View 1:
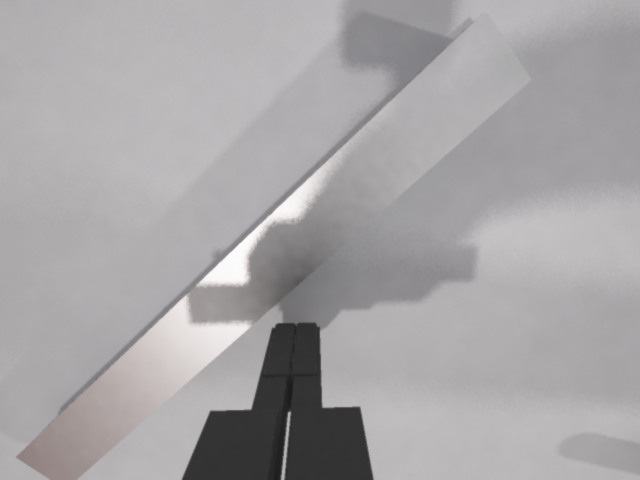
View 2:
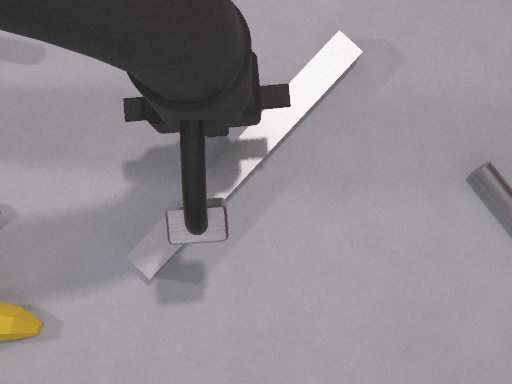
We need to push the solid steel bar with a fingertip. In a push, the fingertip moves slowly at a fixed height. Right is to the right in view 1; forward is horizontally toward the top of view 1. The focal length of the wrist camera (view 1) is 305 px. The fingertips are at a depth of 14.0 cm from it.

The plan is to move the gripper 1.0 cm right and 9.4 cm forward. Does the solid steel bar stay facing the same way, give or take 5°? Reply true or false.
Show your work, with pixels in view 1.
The push goes from (296, 338) to (319, 119).
In view 1, it goes mostly up.
The center of mass is at (241, 285).
The push's line passes right of the center of mass.
Pushing up, right of the center of mass, turns it counterclockwise.
Answer: false
